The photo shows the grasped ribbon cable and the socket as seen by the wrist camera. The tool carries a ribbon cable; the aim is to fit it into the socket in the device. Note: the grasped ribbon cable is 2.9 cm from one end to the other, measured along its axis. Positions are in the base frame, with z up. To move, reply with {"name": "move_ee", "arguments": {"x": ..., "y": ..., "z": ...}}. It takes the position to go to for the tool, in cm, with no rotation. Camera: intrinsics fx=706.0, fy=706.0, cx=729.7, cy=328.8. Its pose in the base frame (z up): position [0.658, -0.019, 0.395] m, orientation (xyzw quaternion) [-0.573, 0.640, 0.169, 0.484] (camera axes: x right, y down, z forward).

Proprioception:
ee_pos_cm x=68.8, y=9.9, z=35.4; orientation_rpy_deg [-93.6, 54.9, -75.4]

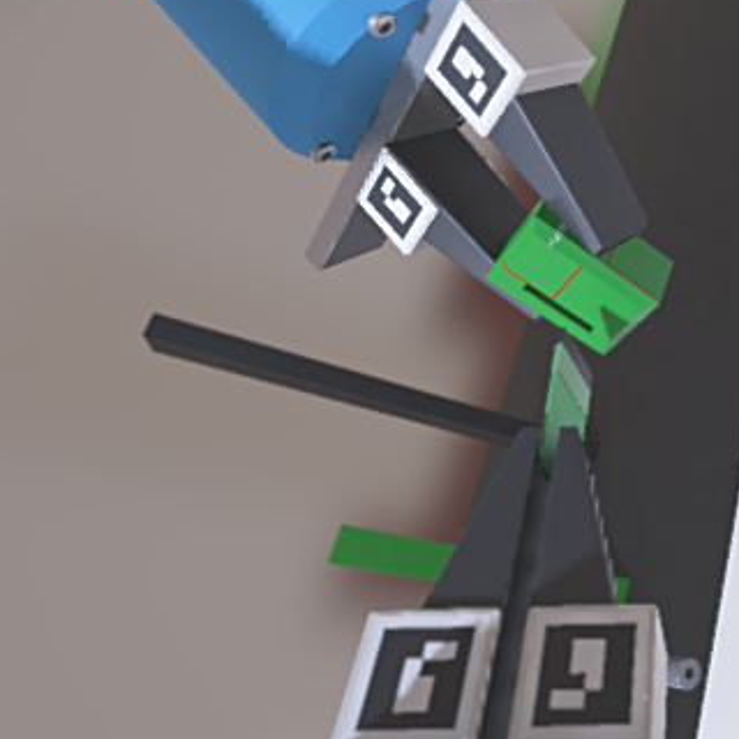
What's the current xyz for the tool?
x=68.8, y=9.9, z=35.4
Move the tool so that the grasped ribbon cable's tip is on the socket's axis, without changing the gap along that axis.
{"name": "move_ee", "arguments": {"x": 68.9, "y": 10.1, "z": 36.0}}
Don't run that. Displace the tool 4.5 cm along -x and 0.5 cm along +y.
{"name": "move_ee", "arguments": {"x": 64.3, "y": 10.4, "z": 35.4}}
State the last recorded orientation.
[-93.6, 54.9, -75.4]
